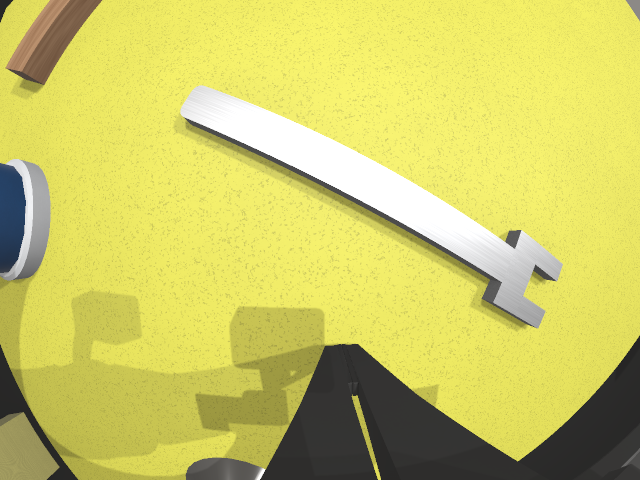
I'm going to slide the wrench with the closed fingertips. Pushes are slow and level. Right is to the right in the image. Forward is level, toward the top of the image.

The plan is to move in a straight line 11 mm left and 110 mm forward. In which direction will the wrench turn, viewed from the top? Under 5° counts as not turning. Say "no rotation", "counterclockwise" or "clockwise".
clockwise
